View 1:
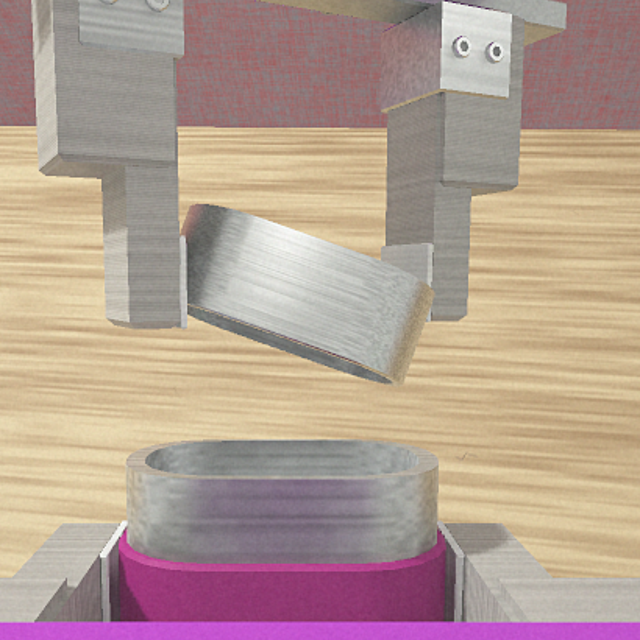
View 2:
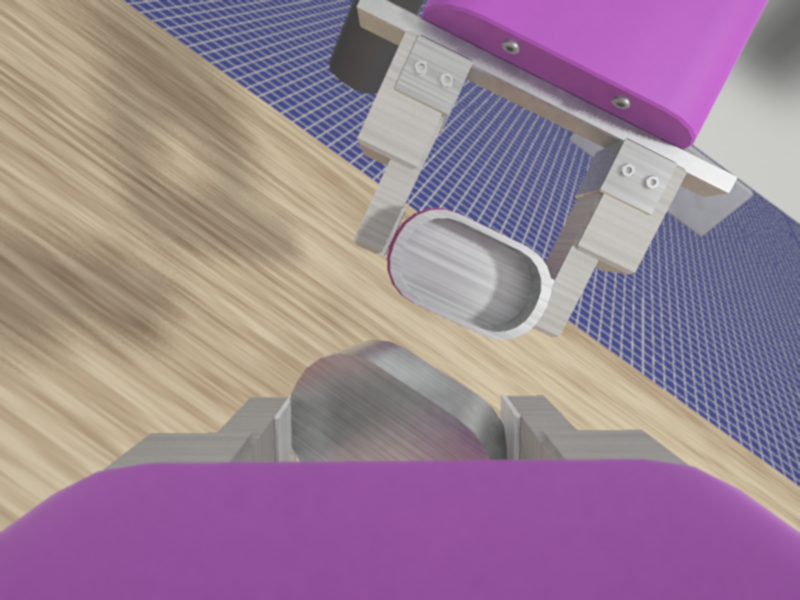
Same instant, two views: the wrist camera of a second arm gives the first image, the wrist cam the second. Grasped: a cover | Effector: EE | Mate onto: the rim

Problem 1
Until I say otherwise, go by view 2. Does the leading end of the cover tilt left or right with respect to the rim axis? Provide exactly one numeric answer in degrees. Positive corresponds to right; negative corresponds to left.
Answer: 22
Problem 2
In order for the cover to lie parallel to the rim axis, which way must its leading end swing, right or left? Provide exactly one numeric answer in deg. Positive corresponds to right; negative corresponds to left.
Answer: -22
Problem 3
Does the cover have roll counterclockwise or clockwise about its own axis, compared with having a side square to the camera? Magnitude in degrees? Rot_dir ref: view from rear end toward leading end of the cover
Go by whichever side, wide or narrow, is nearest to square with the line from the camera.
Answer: 16 degrees counterclockwise
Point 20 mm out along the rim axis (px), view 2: (483, 281)
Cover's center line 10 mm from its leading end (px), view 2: (396, 436)
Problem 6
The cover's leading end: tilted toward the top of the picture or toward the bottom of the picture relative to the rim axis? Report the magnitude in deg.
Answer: 1 degree down
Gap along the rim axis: 14.1 mm
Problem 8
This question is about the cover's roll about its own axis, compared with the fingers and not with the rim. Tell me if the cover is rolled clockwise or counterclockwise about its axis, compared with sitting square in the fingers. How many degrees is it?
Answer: 28 degrees clockwise
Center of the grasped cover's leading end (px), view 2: (411, 423)
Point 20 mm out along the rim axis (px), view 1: (282, 322)
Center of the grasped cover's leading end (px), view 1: (279, 343)
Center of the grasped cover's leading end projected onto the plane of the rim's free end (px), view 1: (279, 413)
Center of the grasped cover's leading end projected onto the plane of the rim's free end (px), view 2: (410, 405)
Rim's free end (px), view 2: (471, 275)
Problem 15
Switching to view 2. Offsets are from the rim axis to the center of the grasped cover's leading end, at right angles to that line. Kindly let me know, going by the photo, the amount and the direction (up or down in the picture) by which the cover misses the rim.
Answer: Down, 36.9 mm
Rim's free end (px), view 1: (282, 456)
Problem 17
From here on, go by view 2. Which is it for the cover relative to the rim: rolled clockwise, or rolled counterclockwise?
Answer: Clockwise
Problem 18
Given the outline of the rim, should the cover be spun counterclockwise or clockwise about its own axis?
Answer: Counterclockwise
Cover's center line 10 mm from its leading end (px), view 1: (296, 296)
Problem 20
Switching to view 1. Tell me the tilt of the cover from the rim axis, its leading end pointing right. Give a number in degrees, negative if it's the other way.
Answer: -20
